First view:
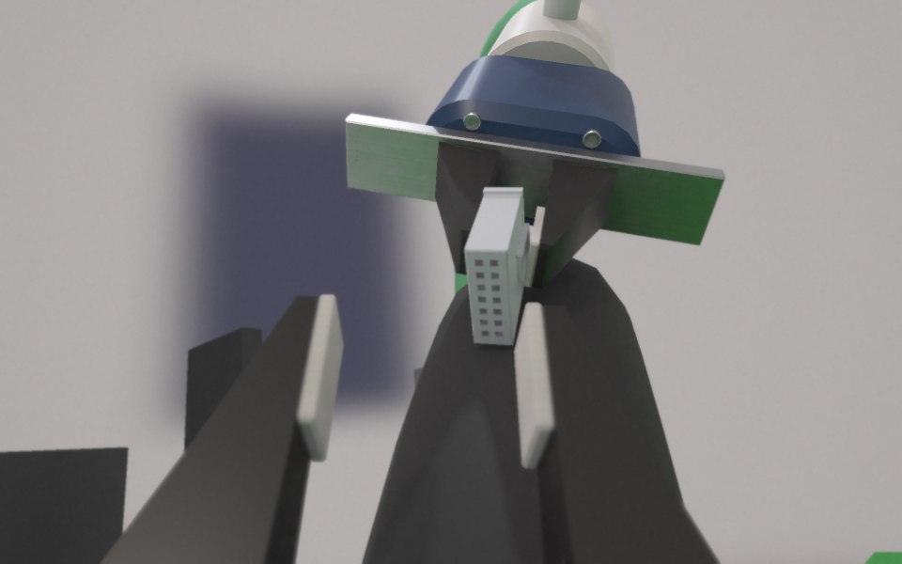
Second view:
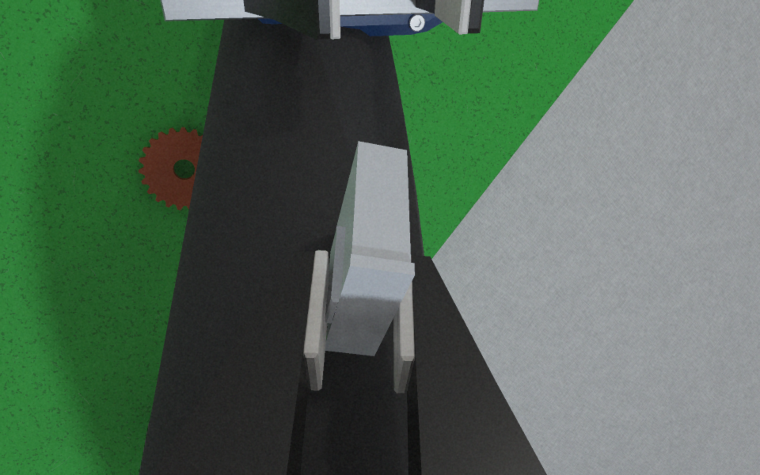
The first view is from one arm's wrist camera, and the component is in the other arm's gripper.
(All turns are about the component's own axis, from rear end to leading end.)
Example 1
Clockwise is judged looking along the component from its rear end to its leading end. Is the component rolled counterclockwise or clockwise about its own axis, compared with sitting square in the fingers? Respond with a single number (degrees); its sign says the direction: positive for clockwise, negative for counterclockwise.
10.2

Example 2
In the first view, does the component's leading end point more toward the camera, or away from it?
toward

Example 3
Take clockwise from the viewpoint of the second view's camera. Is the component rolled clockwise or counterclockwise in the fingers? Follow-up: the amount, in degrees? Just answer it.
clockwise, 10.2°

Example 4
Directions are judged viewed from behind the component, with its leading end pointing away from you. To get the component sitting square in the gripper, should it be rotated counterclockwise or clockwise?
counterclockwise
